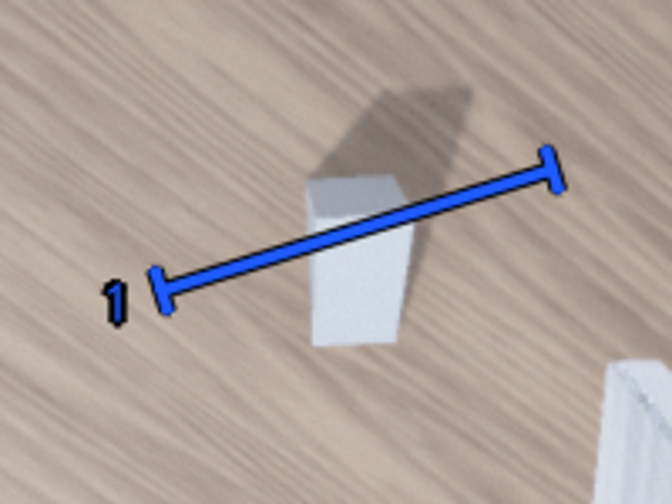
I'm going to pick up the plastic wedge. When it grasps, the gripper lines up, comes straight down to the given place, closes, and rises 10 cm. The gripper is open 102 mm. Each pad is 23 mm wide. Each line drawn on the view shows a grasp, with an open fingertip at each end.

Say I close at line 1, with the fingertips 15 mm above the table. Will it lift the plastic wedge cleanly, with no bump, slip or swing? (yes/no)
yes
